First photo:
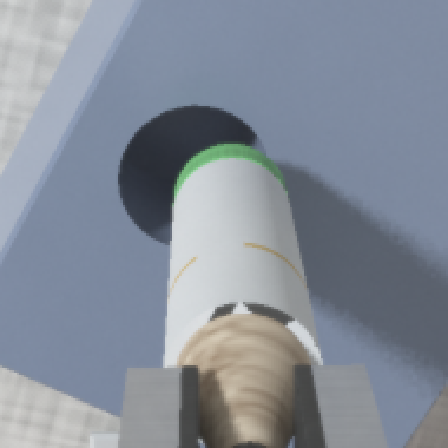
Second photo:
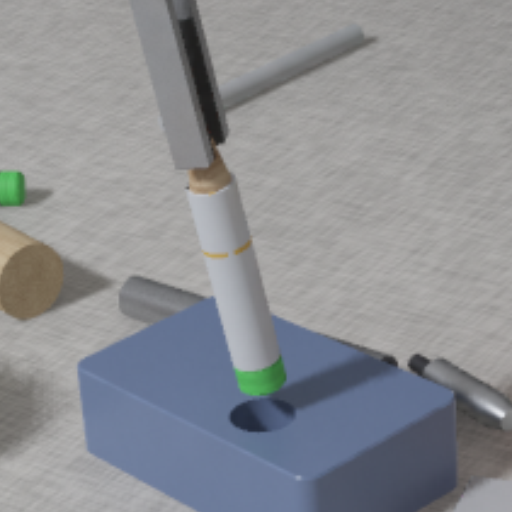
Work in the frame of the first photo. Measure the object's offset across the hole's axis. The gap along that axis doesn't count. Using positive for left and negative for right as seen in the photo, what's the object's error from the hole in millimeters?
-4 mm
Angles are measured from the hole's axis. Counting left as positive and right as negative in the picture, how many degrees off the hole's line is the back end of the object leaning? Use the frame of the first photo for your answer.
3°
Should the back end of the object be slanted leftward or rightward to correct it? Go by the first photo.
It should be slanted rightward.
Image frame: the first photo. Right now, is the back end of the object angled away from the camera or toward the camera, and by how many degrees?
Toward the camera, 9 degrees
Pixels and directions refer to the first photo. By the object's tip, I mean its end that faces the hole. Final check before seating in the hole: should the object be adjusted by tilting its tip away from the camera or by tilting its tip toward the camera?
It should be adjusted by tilting its tip 9° toward the camera.
